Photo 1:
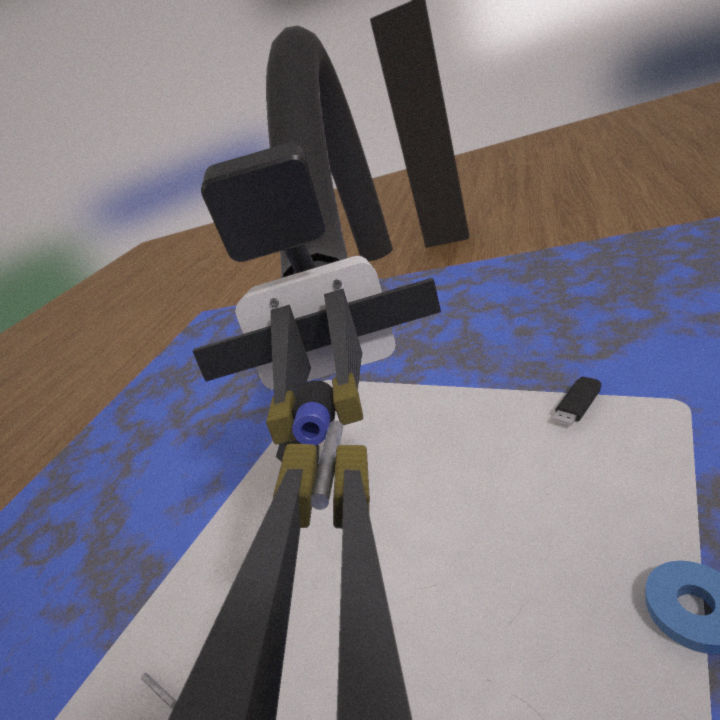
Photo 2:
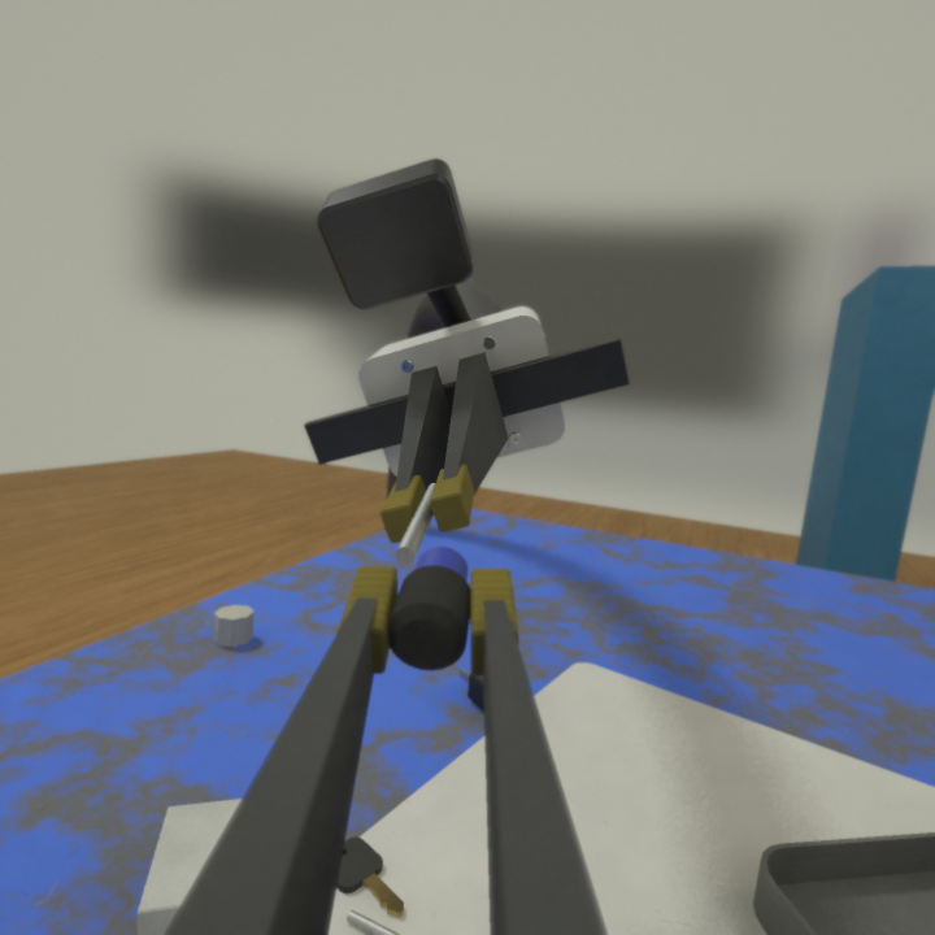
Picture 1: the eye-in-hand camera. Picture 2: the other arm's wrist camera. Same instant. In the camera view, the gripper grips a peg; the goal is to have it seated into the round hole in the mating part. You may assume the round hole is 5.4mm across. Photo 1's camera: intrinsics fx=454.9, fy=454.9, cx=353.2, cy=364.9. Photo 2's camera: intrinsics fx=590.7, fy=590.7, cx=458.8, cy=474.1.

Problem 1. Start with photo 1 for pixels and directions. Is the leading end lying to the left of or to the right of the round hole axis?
Right

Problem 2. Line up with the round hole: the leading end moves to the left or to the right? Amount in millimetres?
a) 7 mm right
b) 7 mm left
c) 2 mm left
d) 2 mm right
b

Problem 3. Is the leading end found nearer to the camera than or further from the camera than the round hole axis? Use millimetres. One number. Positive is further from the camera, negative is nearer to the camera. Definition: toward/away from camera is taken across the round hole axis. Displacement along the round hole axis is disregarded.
-4

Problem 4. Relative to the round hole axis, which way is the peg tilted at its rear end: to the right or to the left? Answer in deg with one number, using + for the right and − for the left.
-3

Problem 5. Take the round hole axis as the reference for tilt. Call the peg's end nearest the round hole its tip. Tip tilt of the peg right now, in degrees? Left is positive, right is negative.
-3°
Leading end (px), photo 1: [335, 427]
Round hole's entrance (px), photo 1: [310, 430]
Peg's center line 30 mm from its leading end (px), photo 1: [321, 492]
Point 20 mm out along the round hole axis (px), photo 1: [302, 469]
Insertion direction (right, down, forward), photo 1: [0.01, -0.35, 0.94]
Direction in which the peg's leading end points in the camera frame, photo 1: [0.07, -0.35, 0.94]
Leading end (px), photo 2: [405, 555]
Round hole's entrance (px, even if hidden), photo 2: [442, 568]
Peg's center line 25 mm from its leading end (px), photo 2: [429, 504]
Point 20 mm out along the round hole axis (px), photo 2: [452, 524]
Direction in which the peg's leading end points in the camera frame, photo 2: [-0.15, 0.38, -0.91]
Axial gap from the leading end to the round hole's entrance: 3 mm
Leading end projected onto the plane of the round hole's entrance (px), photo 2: [402, 563]
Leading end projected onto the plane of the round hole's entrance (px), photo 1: [336, 421]

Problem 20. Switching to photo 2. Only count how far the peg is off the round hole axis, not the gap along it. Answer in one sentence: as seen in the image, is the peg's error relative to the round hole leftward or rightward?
Its error is leftward.

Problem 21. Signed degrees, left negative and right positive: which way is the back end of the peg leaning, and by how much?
+3°
